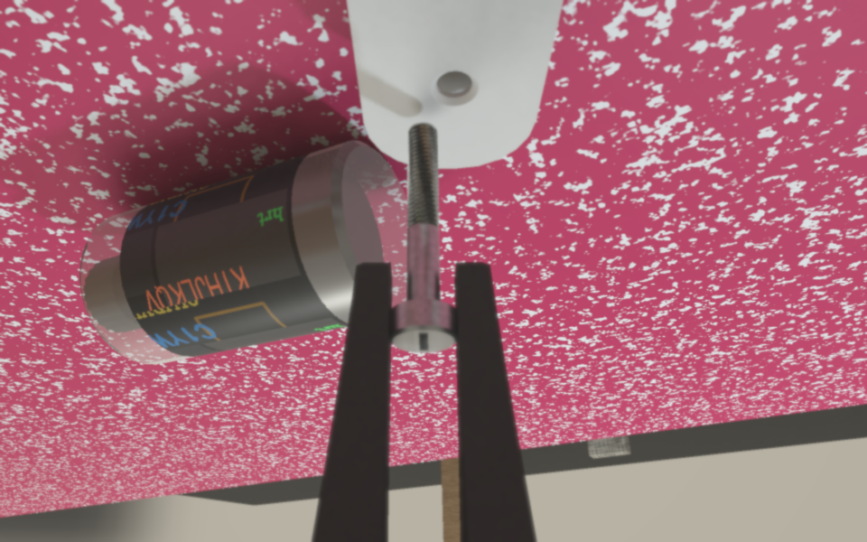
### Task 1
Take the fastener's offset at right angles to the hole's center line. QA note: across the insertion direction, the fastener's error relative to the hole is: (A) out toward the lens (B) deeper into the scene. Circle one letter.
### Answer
B

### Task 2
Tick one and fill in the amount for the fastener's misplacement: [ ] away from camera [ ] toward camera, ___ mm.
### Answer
Away from camera, 6.8 mm

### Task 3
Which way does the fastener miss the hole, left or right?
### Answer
left

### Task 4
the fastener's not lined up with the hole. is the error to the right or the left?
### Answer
to the left
